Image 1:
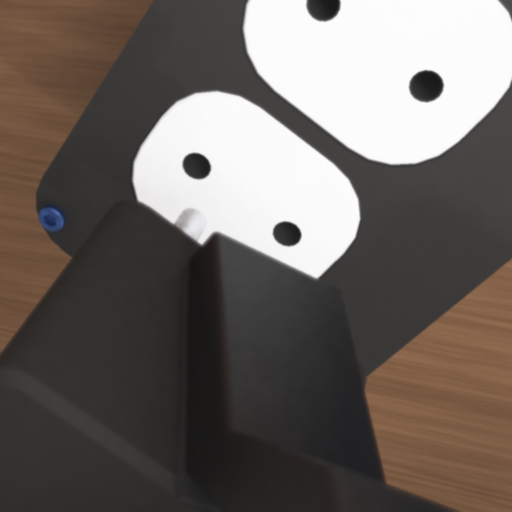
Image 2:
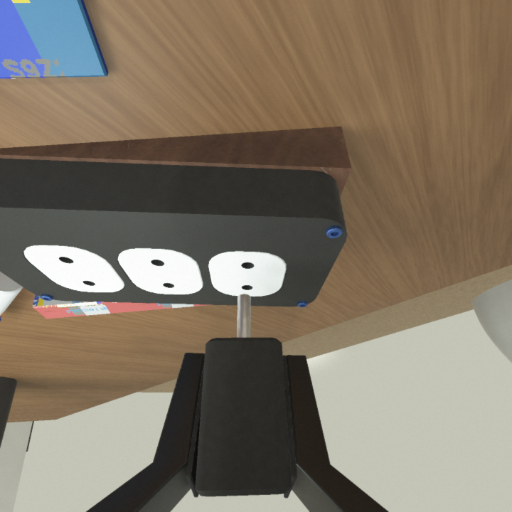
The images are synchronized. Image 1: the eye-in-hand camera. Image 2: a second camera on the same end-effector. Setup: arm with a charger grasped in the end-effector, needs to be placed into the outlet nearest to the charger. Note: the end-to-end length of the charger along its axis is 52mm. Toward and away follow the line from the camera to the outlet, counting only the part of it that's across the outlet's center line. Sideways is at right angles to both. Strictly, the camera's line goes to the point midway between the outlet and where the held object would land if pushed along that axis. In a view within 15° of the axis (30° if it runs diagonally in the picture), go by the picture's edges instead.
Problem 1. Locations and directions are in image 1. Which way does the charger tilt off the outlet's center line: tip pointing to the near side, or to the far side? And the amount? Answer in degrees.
near side, 2°

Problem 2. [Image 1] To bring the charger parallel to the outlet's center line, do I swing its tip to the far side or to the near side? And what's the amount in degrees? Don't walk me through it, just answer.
far side, 2°

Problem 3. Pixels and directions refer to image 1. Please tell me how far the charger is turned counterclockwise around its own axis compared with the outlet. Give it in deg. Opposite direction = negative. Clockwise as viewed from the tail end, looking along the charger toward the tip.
0

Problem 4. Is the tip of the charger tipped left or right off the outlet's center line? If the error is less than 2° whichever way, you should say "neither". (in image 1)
neither
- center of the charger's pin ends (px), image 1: (243, 255)
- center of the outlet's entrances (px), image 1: (242, 200)
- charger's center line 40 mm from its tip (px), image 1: (156, 445)
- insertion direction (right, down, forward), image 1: [0.27, -0.53, 0.81]
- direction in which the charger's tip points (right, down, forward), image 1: [0.29, -0.55, 0.79]
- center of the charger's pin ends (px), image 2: (243, 306)
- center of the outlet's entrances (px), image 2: (247, 277)
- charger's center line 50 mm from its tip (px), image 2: (243, 474)
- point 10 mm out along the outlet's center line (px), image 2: (246, 300)
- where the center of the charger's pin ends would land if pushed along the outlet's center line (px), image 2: (245, 272)
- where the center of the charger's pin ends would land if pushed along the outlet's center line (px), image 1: (263, 210)
